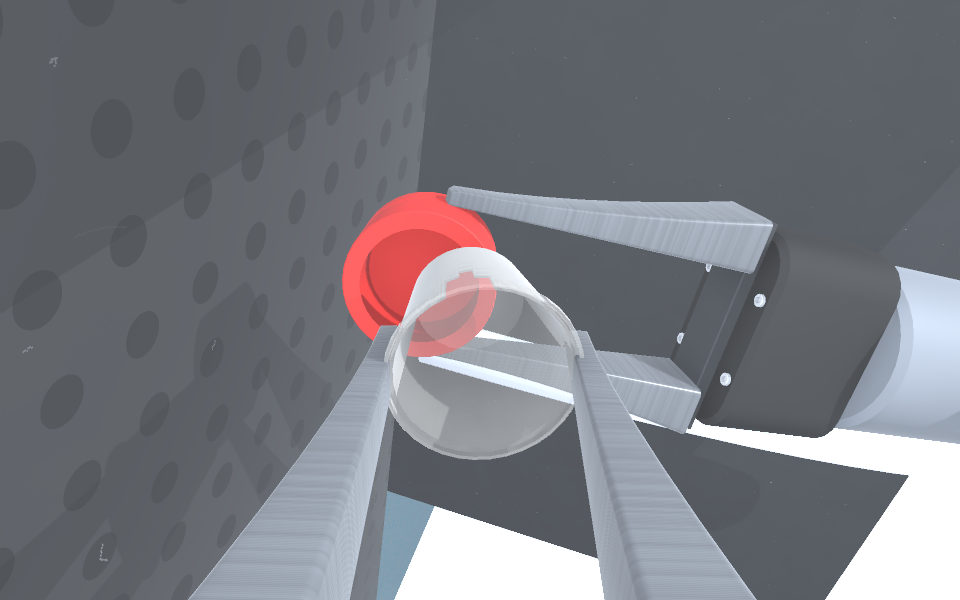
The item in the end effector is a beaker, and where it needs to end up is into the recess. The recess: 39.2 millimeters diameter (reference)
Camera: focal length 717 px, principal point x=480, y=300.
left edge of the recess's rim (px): x=360, y=274
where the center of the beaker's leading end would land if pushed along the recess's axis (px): x=470, y=290
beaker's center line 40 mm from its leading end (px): x=482, y=363
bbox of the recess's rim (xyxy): [359, 229, 478, 341]

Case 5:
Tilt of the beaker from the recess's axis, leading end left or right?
left

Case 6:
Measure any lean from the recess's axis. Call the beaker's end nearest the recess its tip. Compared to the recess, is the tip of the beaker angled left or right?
Left.
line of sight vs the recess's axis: 20°
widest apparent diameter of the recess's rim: 120 px
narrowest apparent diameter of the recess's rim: 112 px
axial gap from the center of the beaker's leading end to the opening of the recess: 9.4 mm
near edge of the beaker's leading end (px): x=481, y=247
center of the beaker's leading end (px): x=469, y=300
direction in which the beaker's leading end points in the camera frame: [-0.10, -0.42, 0.90]
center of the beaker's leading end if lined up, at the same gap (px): x=416, y=296
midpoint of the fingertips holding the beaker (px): x=483, y=337
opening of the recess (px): x=419, y=287
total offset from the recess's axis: 16.8 mm
